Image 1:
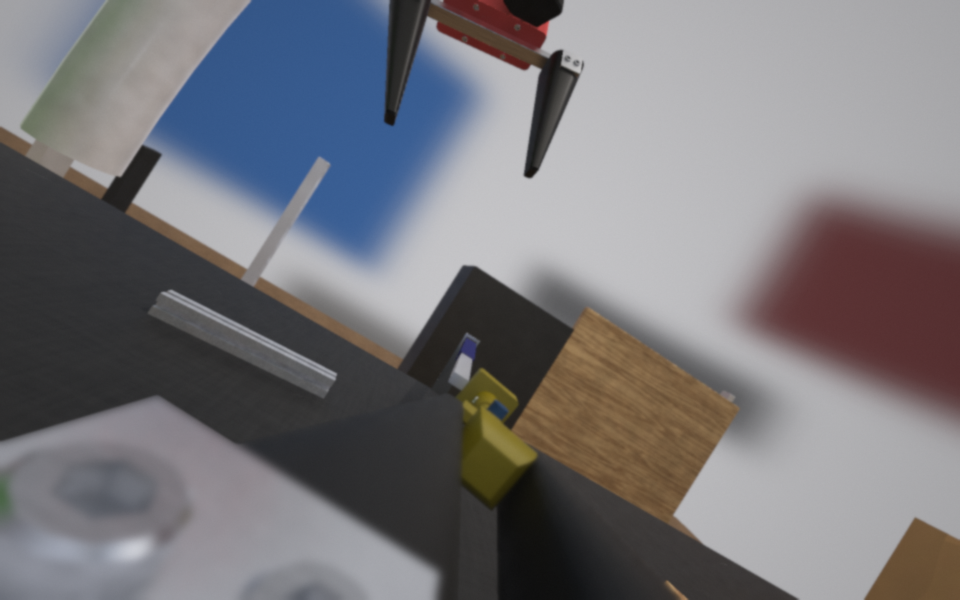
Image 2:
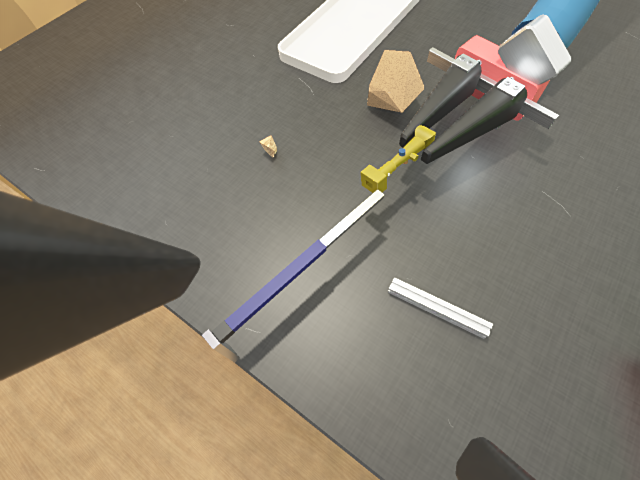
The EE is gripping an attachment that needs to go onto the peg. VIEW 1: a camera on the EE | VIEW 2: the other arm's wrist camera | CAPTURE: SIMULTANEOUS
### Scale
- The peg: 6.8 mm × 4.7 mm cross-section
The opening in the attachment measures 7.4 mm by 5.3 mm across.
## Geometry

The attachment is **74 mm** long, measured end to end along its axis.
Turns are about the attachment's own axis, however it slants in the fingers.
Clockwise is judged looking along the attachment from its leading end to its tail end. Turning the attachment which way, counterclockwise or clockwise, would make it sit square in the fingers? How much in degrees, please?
Clockwise, 8°
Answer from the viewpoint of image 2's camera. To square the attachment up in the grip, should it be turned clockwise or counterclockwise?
Clockwise
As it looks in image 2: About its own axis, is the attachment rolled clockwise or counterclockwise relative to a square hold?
Counterclockwise
